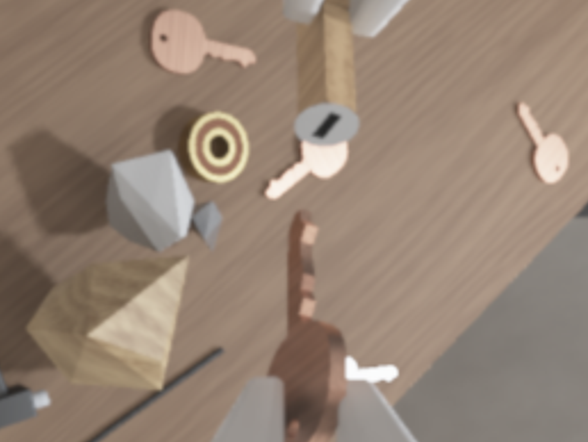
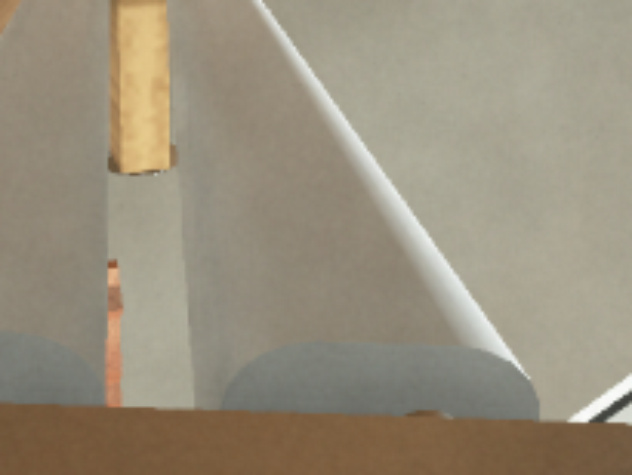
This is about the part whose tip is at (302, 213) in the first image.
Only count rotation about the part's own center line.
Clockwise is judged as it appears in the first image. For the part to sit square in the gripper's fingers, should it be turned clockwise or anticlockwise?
anticlockwise
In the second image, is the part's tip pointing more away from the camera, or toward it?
toward
